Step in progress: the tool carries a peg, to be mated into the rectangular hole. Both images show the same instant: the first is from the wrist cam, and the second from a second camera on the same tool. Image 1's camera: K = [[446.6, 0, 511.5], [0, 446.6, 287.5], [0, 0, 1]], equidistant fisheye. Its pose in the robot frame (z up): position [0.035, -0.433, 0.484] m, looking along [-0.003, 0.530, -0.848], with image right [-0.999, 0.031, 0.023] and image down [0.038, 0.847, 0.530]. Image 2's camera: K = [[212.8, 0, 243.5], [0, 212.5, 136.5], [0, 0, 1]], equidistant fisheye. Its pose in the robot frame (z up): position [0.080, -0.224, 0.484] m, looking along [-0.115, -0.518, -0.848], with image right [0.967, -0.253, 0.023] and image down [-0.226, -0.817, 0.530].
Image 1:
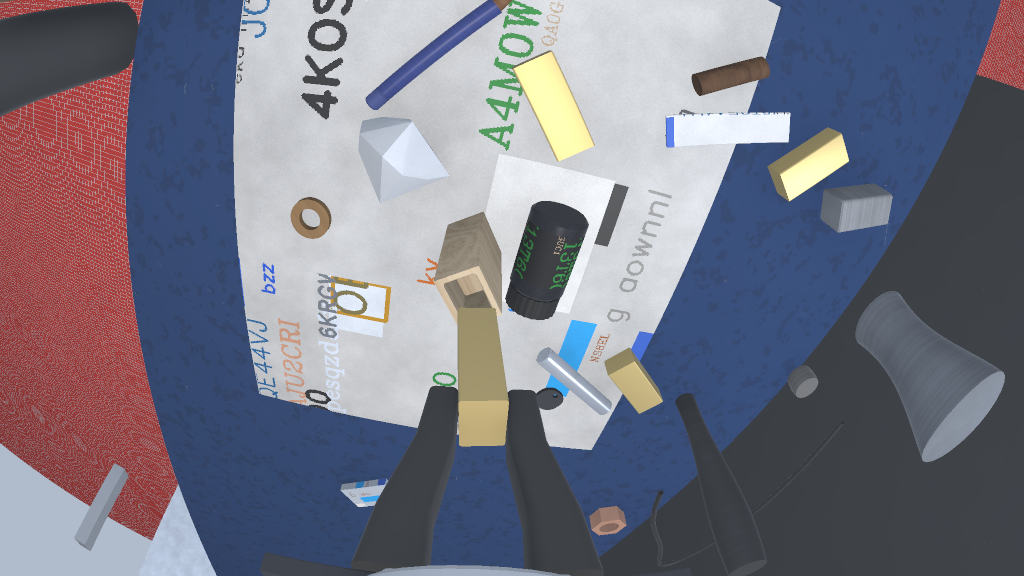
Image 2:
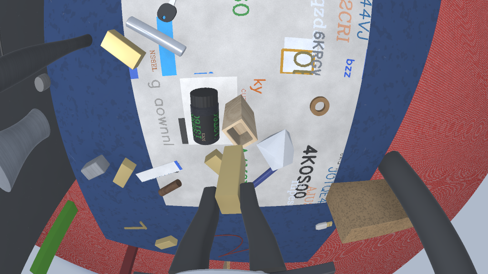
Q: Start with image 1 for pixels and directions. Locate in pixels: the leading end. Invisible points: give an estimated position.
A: [476, 329]

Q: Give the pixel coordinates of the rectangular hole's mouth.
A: [468, 298]

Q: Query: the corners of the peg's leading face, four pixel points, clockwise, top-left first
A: [457, 307], [496, 307], [493, 350], [457, 350]

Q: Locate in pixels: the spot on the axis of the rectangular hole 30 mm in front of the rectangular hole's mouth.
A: [463, 340]

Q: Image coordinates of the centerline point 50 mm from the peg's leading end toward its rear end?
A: [482, 421]

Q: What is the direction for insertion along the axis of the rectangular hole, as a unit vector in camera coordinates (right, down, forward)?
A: [-0.02, -0.53, 0.85]

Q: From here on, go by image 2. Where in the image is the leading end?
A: [235, 155]

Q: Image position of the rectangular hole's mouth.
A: [240, 135]

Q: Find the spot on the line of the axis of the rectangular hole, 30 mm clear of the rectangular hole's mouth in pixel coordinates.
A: [240, 154]

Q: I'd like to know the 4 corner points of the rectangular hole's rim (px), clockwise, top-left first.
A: [226, 131], [240, 122], [253, 139], [239, 147]

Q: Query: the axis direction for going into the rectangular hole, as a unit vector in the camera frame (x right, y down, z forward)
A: [-0.02, -0.53, 0.85]

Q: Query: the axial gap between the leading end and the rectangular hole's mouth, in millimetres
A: 26.1 mm

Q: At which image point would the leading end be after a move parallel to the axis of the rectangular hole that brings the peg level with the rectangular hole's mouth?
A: [235, 138]

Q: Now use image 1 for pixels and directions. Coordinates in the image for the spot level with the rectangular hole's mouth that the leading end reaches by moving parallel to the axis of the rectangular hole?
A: [478, 294]

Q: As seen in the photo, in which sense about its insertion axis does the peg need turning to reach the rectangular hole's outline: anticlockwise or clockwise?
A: anticlockwise

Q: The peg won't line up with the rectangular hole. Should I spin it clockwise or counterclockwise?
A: Spin it 25° counterclockwise.

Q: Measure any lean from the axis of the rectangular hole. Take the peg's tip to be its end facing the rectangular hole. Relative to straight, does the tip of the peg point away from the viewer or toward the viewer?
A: away

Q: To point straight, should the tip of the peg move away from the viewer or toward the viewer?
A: toward

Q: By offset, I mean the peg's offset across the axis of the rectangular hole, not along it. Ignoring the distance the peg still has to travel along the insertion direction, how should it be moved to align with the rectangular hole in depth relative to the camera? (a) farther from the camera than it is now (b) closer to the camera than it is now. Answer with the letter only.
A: a

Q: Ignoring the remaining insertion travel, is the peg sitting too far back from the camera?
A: No.

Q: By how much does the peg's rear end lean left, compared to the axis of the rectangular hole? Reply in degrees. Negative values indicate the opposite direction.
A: -4

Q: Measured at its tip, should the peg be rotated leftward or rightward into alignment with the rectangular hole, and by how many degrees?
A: Rightward, 4°

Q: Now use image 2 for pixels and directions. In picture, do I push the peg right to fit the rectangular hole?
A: Yes

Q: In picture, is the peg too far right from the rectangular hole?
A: No
